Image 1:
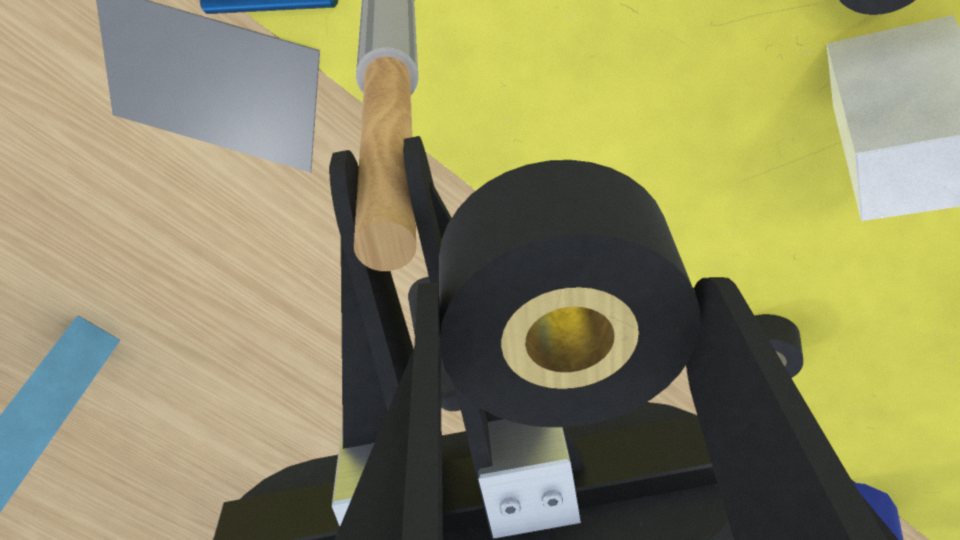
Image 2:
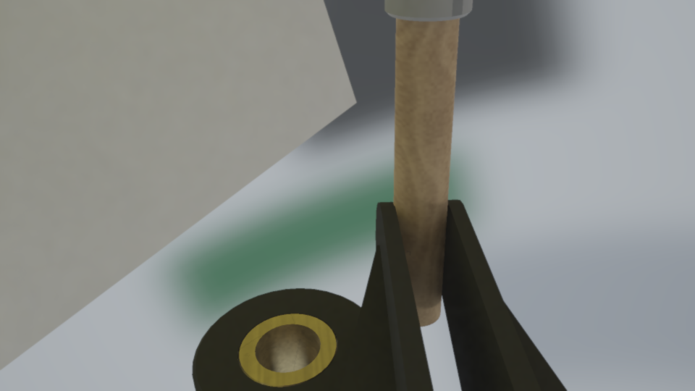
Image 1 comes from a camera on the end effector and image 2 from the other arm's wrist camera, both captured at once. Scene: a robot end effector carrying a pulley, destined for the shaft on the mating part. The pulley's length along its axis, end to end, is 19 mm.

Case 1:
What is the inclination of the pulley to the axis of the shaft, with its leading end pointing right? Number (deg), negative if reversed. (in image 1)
2
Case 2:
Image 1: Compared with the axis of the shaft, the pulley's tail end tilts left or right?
Left
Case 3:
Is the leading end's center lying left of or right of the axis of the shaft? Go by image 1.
Right
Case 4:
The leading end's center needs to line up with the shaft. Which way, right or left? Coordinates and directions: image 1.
Left
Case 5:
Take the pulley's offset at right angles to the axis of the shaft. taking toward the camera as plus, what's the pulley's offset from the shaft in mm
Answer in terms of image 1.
-4.7 mm
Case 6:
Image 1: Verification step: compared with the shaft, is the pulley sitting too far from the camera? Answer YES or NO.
YES
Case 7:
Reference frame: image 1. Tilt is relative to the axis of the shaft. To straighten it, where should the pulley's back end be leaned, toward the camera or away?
It should be leaned away from the camera.
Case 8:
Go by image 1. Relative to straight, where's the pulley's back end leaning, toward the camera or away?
It's leaning toward the camera.
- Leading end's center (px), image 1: (553, 256)
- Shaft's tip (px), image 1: (385, 247)
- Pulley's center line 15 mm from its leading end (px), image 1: (566, 320)
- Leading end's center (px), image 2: (287, 347)
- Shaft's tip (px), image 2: (416, 310)
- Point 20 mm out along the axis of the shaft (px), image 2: (413, 383)
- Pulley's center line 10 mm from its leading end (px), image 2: (293, 383)
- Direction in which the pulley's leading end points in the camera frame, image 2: [-0.06, -0.86, -0.51]
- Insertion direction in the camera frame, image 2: [-0.03, -0.88, -0.47]
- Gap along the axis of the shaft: 1.5 mm
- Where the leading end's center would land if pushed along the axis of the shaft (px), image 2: (287, 341)
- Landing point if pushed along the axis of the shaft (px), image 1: (552, 251)
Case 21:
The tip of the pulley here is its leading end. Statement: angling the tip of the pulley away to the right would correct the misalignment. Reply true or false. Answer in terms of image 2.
true
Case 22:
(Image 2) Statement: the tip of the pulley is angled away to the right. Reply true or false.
false
